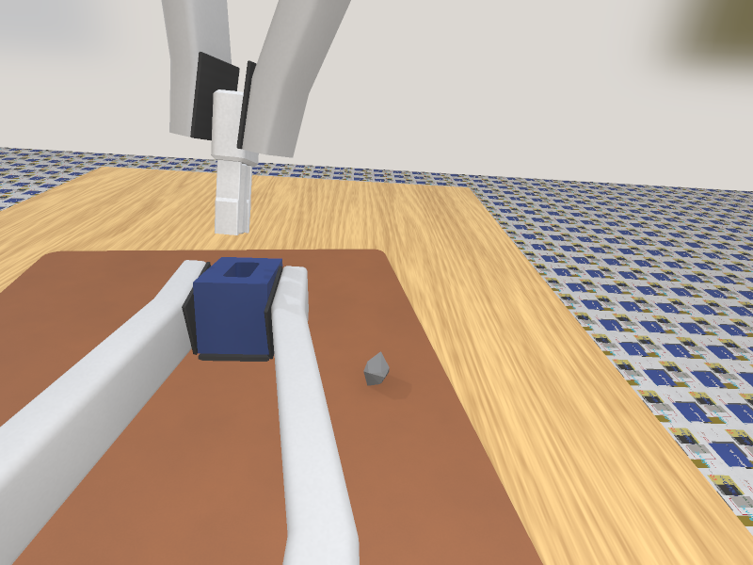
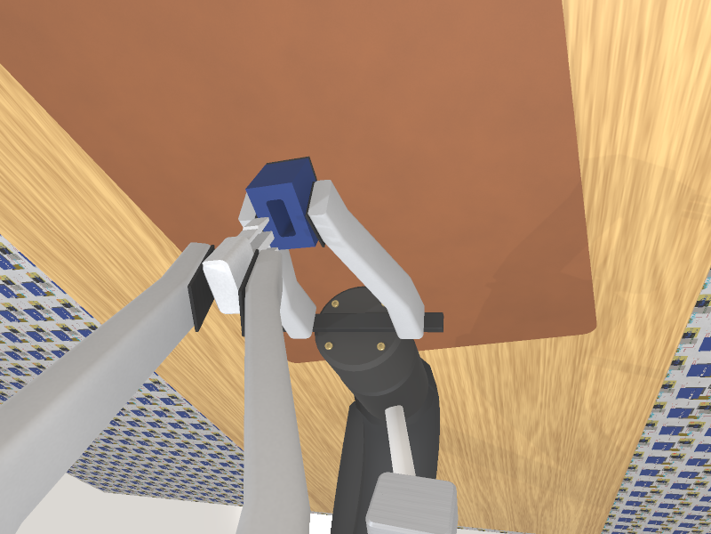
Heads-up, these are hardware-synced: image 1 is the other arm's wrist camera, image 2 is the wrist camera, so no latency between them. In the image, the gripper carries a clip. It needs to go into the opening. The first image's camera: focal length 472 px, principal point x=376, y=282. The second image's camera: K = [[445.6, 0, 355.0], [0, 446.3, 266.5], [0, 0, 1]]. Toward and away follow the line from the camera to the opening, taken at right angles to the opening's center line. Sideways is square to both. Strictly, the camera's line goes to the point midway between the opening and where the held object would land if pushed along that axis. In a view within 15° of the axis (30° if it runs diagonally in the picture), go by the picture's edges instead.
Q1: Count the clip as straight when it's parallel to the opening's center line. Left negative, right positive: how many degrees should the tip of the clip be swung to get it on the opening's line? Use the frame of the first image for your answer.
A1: 4.9°
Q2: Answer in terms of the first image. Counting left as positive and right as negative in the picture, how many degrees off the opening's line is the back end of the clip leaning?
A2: -4.9°
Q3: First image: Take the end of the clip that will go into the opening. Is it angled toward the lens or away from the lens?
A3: Toward the lens
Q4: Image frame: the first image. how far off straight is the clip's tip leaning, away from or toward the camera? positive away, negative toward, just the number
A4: -6.5°
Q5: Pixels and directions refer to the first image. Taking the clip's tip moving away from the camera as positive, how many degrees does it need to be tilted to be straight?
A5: 6.5°
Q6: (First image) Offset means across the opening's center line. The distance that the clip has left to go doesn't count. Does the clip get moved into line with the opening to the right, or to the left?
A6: right
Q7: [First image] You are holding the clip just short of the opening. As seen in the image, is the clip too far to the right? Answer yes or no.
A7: No
